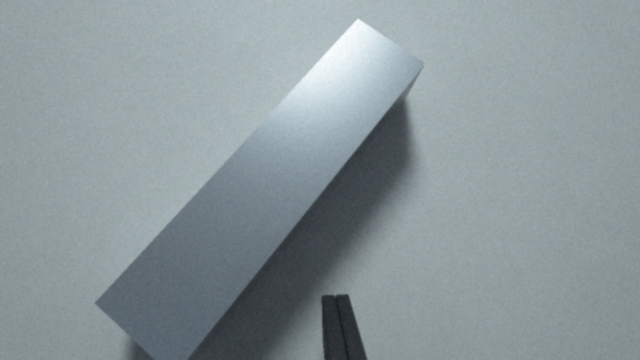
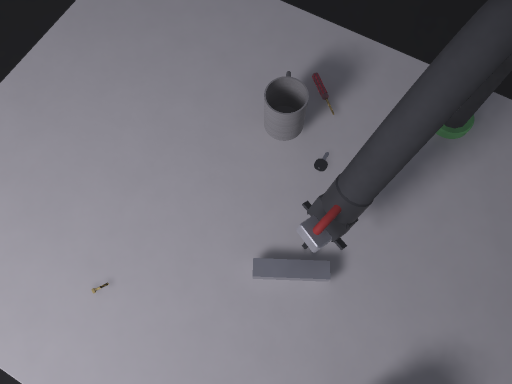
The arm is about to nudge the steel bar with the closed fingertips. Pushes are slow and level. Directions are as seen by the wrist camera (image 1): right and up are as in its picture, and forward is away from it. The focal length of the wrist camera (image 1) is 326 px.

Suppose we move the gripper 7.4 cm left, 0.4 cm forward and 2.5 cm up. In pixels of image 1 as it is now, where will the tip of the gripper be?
(131, 245)

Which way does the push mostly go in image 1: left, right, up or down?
left

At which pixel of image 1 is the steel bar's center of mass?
(283, 178)

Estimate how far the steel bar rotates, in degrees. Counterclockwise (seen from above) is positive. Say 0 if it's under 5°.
-34
